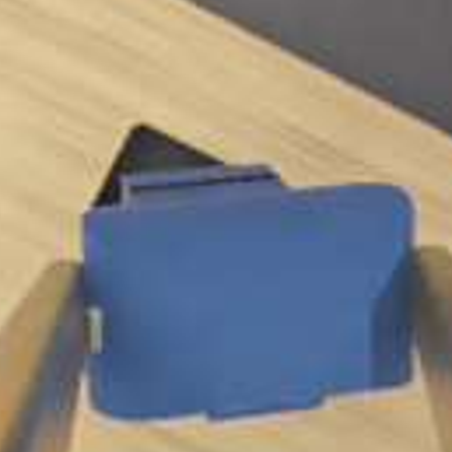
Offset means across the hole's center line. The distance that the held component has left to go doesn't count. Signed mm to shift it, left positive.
-1.0 mm

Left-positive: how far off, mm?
1.0 mm

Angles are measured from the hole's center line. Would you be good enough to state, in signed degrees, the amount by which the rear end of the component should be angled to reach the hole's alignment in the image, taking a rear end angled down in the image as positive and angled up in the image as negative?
-9.7°

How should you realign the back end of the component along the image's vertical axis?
Tilt it up

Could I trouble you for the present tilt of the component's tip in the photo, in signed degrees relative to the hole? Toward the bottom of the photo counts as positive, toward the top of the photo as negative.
-9.7°

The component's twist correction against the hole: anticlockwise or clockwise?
The twist correction is clockwise.

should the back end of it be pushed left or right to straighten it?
left

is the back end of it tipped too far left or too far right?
right

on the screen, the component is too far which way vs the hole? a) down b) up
b

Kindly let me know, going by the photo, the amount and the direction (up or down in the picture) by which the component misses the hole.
Up, 2.7 mm
